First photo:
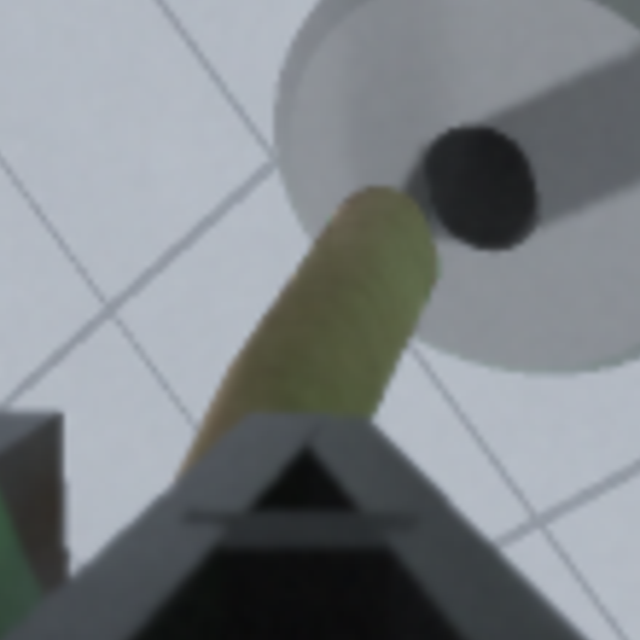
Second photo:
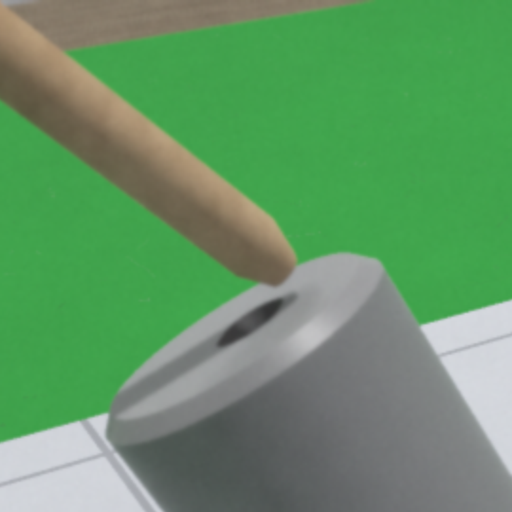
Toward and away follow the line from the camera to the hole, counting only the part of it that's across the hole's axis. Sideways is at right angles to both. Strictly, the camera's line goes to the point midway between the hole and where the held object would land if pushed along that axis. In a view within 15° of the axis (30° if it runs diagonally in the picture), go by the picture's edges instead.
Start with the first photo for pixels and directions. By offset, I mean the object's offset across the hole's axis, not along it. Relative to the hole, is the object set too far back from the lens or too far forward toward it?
Too far back from the lens, 5.0 mm.
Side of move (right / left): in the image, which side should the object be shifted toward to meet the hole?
Right
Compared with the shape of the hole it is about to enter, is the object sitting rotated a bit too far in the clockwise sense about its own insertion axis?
No
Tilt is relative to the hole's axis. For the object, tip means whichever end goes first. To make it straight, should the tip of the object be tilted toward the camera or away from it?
The tip should be tilted 20.9° toward the camera.
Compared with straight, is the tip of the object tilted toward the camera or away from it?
The tip is tilted 20.9° away from the camera.
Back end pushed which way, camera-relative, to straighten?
Away from the camera.
